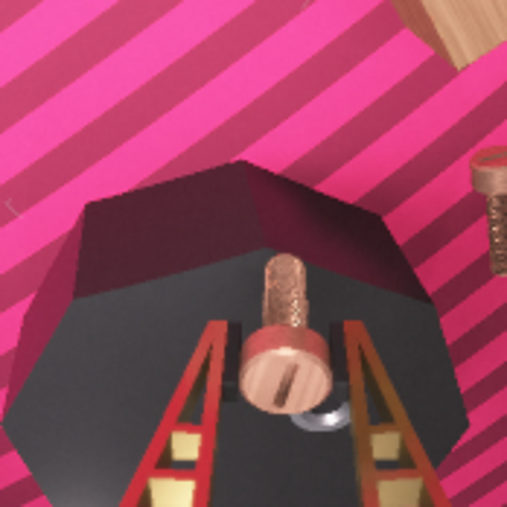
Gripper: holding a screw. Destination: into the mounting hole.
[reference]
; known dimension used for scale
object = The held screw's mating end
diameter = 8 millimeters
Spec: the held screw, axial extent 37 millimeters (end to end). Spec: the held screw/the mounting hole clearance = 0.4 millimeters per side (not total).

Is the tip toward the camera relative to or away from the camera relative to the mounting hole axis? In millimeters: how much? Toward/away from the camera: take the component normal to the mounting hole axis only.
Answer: 43 mm toward
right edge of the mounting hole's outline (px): [345, 400]

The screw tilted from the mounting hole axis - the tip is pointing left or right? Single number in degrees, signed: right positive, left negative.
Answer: 9

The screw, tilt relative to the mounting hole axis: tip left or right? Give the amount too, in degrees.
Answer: 9 degrees right
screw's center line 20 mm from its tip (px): [285, 326]
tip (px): [285, 269]
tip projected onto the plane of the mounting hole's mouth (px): [282, 260]
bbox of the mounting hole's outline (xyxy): [306, 391, 345, 419]
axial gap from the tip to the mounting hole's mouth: 4 mm
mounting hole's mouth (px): [326, 405]
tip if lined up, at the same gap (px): [329, 415]
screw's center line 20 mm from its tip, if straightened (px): [303, 322]
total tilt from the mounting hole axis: 9 degrees
